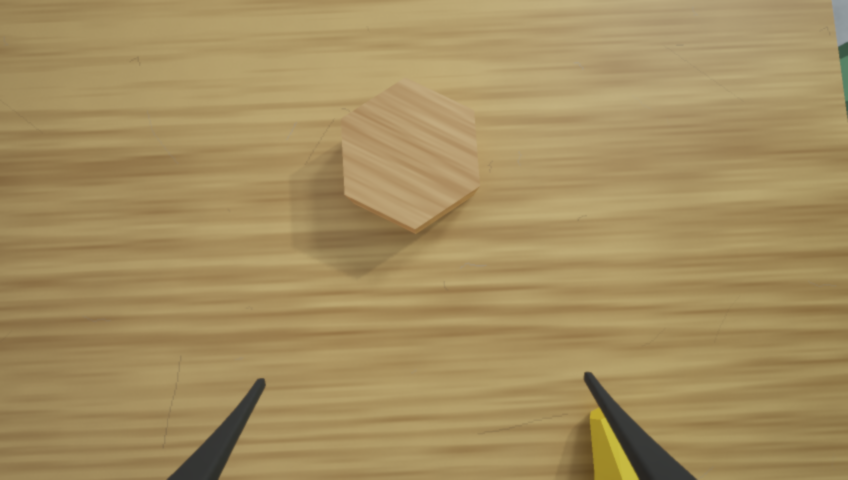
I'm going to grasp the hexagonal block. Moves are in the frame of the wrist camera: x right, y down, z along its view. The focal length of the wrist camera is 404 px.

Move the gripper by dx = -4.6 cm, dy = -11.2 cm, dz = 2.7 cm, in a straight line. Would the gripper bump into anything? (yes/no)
no

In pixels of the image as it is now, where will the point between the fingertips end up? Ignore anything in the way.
[309, 77]

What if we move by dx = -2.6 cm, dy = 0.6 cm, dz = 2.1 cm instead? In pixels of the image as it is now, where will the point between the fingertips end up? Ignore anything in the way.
[358, 375]

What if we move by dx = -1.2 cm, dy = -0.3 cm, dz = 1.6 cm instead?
[392, 356]

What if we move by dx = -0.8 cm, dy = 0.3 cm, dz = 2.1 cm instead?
[403, 367]

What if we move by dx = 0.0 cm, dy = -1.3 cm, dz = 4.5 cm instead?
[424, 314]
